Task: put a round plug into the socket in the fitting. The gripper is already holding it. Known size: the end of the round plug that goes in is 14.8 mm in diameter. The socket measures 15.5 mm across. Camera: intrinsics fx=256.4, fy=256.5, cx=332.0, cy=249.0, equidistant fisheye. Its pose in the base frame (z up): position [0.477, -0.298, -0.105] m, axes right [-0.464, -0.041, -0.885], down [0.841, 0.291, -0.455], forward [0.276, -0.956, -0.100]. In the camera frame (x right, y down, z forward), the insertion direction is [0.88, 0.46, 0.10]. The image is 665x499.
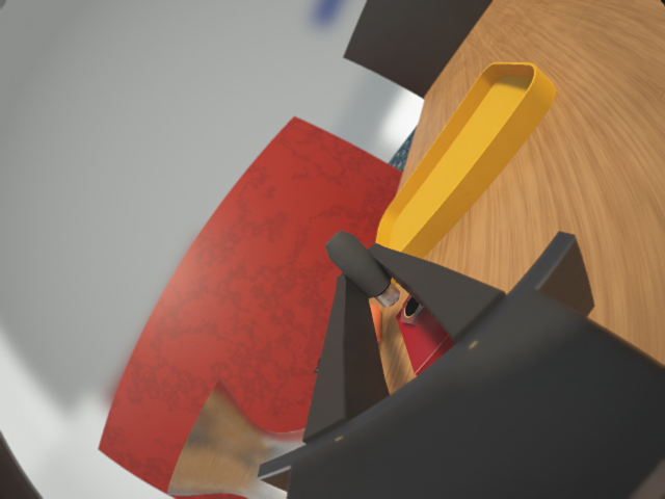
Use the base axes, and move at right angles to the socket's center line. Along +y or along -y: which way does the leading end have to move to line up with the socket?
+y
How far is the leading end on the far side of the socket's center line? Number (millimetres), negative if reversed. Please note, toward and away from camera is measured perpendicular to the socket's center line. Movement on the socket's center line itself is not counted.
11.2
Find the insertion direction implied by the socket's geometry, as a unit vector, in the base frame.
[0.00, 0.00, -1.00]
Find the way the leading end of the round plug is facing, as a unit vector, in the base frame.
[0.31, 0.03, -0.95]
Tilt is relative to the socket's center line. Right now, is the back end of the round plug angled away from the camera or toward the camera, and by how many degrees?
Toward the camera, 4 degrees
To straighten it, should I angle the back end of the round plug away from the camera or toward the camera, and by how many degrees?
Away from the camera, 4 degrees
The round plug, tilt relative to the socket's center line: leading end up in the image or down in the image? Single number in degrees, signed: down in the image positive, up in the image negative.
18
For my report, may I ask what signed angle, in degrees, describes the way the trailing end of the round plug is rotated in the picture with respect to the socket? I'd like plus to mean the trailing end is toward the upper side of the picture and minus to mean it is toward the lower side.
+18°
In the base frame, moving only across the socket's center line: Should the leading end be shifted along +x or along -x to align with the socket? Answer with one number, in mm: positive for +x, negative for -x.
-6.5
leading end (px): (393, 300)
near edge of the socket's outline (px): (418, 307)
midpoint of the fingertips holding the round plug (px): (366, 271)
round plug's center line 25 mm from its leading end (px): (367, 273)
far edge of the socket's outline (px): (407, 302)
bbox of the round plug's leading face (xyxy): [387, 294, 399, 306]
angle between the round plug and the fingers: 90 deg
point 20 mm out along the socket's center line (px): (385, 291)
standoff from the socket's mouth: 8.2 mm
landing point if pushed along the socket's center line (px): (403, 305)
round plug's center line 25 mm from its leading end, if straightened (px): (359, 283)
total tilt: 18 deg
